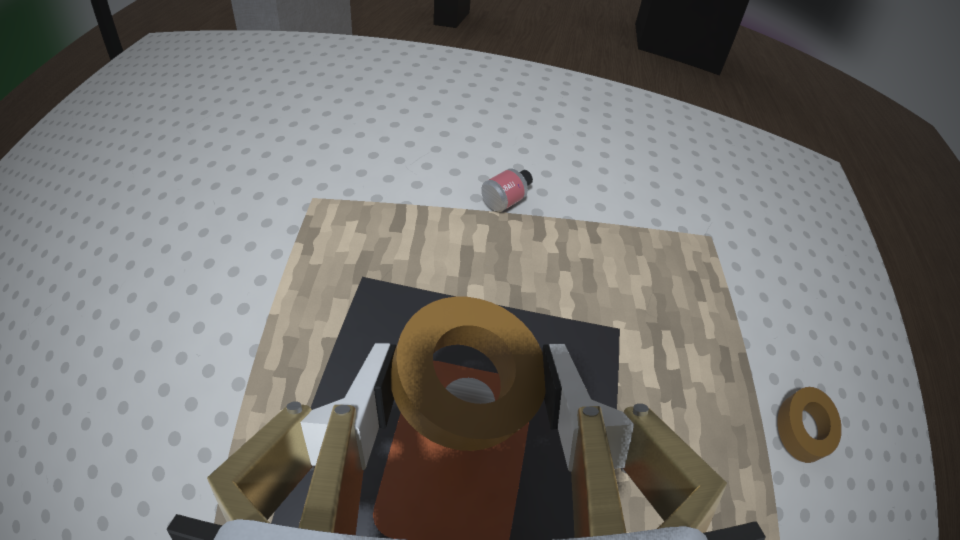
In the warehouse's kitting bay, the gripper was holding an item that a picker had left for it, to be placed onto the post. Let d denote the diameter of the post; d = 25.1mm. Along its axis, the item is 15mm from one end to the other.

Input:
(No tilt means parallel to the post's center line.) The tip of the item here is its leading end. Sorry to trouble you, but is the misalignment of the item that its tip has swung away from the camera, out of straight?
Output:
No

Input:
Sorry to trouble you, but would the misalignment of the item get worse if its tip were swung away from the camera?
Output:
No

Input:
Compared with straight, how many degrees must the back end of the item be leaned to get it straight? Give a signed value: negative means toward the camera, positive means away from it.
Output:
-2°

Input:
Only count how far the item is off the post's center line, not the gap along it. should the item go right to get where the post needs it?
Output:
yes

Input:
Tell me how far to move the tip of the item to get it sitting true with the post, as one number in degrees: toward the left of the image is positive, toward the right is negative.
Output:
-13°

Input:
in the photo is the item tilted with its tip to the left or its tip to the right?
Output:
left

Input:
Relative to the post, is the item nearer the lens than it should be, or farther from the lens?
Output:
Nearer
